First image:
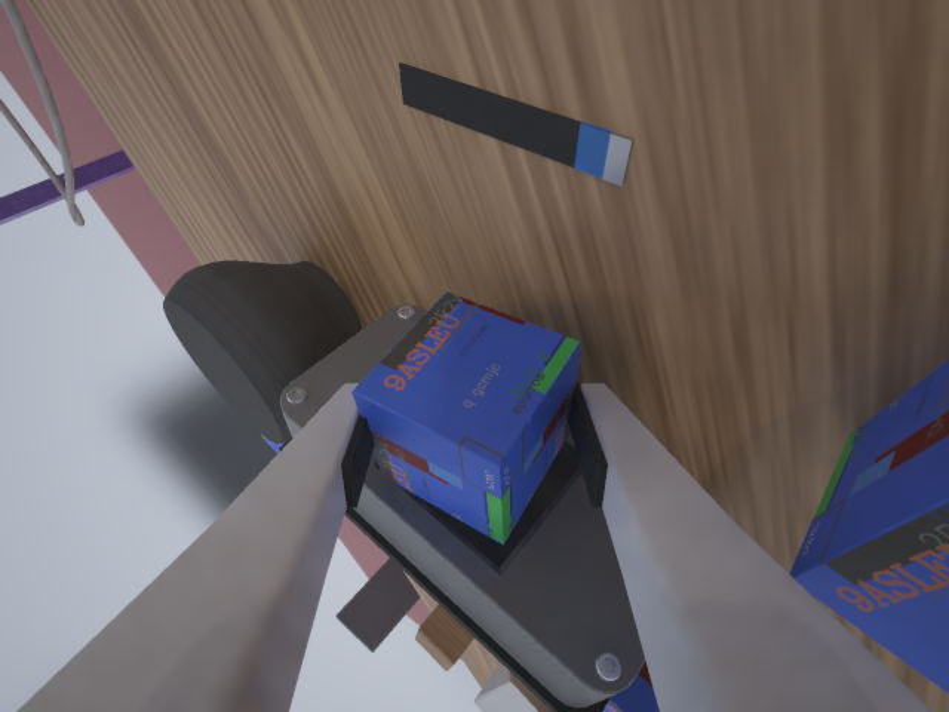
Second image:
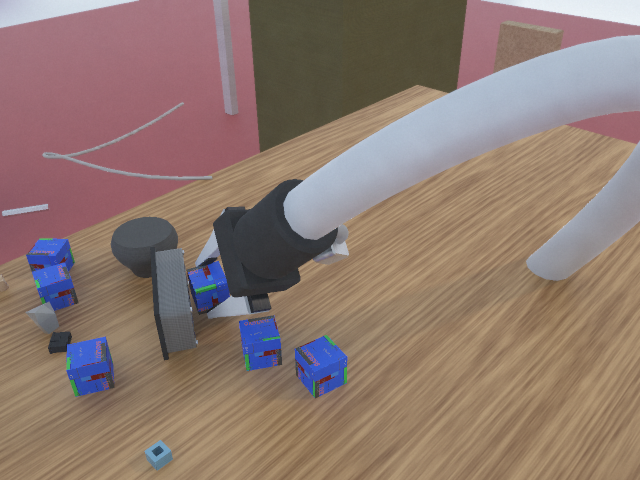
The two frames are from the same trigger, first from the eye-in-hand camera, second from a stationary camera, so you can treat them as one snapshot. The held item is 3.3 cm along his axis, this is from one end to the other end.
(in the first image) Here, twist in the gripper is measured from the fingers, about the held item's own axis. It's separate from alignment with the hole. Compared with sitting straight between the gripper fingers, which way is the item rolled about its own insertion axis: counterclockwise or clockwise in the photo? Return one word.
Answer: clockwise

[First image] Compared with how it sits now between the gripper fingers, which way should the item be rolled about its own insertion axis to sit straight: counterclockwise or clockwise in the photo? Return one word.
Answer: counterclockwise

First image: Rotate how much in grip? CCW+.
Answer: +32°

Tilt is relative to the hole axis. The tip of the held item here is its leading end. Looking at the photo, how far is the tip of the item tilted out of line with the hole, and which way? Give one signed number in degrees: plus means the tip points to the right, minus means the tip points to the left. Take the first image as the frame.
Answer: 8°

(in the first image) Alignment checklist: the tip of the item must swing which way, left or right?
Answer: left

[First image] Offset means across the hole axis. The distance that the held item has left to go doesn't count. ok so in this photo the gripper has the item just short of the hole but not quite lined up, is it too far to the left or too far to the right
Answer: too far to the left

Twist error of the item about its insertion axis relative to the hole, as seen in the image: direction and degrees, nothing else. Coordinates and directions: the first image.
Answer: counterclockwise 8°

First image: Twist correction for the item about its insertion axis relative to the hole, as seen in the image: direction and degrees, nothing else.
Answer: clockwise 8°

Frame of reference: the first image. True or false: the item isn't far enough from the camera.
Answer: True

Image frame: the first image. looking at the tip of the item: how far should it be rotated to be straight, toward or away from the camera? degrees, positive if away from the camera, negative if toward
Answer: +3°

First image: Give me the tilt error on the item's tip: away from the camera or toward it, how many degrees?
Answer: Toward the camera, 3°

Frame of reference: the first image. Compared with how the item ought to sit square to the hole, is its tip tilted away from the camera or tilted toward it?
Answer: Toward it
